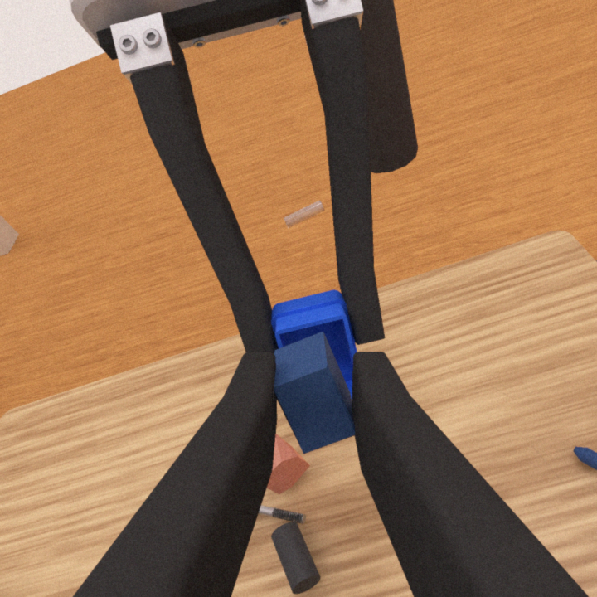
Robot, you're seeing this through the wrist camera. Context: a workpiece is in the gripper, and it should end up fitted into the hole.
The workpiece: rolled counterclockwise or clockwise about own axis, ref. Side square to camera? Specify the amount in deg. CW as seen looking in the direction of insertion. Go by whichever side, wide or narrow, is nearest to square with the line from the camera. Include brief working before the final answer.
Across its leading end, its midline runs from (291, 379) to (335, 362)
Square to the camera, that would run from (289, 372) to (337, 369)
So it's rolled about 20° counterclockwise
Answer: counterclockwise, 20 deg

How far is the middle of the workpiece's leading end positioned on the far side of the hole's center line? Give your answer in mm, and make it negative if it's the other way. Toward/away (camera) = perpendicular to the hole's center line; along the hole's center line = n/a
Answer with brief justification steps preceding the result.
Leading end at (313, 370), hole at (320, 364)
Gap along the axis ≈ 4.5 mm
Pushed straight in, it lands at (312, 364)
Its miss has a component of 1.4 px to the near side
Scale that way ≈ 2.8 px/mm
Offset = 1.4 / 2.8 = 0.5 mm
Answer: -0.5

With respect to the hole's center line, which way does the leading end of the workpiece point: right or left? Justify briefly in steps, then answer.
Leading end at (313, 370)
20 mm back along its center line: (314, 403)
If it were straight, that would be at (317, 402)
The difference has a component of 3.2 px left
At about 3.61 px/mm, that's 3.2 / 3.61 = 0.9 mm
Its rear end leans asin(0.9 / 20) = 3° that way, so its leading end points right
Answer: right

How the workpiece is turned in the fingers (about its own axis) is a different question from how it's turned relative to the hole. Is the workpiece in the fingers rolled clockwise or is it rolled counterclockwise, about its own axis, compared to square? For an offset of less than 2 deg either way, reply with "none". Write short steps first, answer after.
Across its leading end, its midline runs from (291, 379) to (335, 362)
Square in the fingers, that would run from (289, 371) to (337, 370)
So it's rolled about 23° counterclockwise
Answer: counterclockwise

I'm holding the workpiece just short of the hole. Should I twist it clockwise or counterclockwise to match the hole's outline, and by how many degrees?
Clockwise, 9 degrees.

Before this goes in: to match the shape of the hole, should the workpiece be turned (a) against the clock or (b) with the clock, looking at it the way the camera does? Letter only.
b

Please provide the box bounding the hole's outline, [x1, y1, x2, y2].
[279, 318, 360, 408]

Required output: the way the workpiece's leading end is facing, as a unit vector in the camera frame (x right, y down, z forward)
[0.00, -0.29, 0.96]

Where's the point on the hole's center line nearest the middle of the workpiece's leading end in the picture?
(321, 370)

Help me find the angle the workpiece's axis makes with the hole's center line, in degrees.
3 deg
